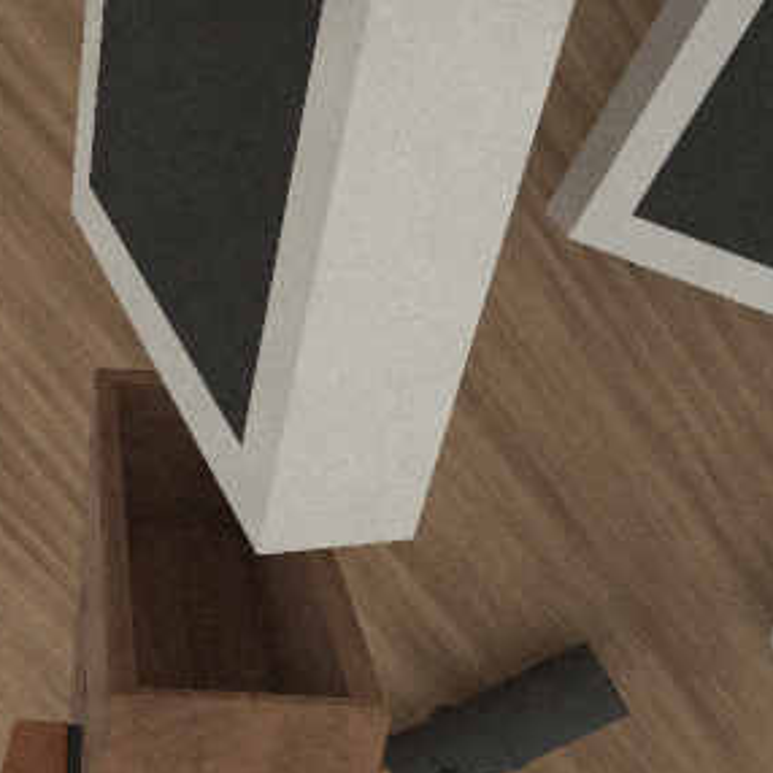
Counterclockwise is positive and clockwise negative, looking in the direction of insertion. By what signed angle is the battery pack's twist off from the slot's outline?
+14.2°
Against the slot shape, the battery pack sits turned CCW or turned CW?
CCW
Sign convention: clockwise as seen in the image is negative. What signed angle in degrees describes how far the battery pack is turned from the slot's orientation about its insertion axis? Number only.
14.2
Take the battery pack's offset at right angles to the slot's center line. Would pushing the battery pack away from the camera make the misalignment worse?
Yes
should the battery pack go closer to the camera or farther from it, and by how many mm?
closer to the camera, 2.5 mm
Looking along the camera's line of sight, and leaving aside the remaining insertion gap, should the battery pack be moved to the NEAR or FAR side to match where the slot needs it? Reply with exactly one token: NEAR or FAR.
NEAR
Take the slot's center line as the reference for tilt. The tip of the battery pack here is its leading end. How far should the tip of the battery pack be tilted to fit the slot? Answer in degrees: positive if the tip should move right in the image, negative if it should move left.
+1.9°
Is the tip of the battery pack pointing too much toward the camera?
No
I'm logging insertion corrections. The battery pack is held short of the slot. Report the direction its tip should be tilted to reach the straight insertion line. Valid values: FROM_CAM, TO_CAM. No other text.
TO_CAM
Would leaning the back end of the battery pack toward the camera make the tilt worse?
Yes
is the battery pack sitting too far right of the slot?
no
